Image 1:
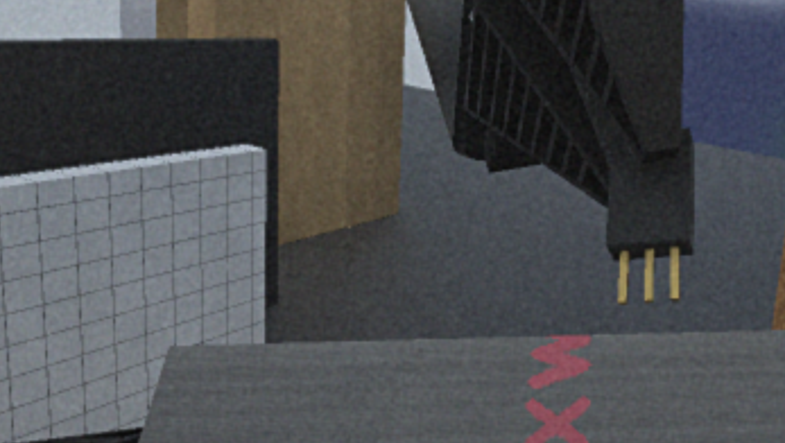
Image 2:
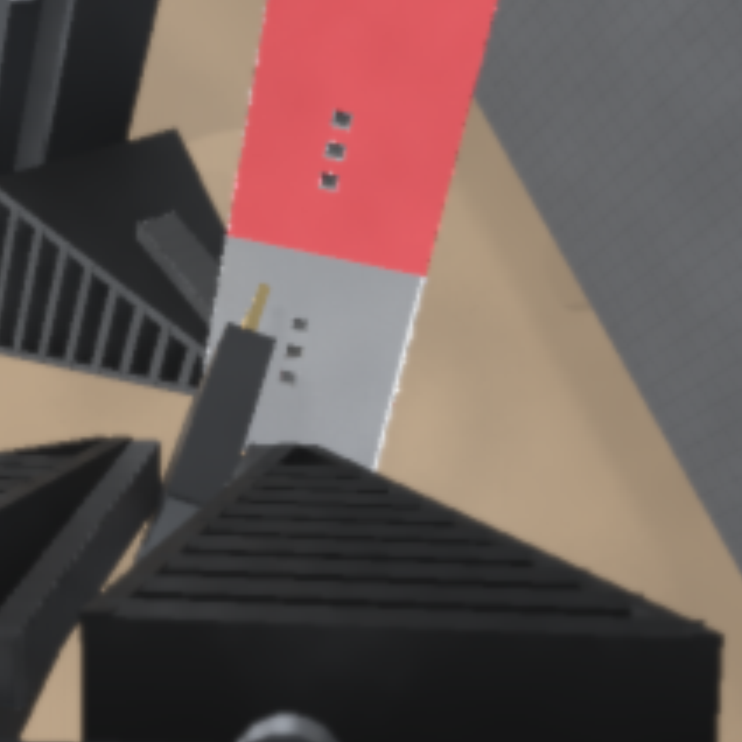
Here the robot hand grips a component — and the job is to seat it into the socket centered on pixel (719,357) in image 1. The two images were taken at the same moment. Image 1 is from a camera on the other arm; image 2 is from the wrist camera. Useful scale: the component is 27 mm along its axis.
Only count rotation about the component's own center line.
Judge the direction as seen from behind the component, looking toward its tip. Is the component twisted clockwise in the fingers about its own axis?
yes
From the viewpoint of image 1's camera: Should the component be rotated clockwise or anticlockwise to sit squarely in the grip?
clockwise
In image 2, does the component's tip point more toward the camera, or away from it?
away
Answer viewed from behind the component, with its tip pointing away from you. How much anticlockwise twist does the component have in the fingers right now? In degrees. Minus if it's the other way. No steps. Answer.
-23
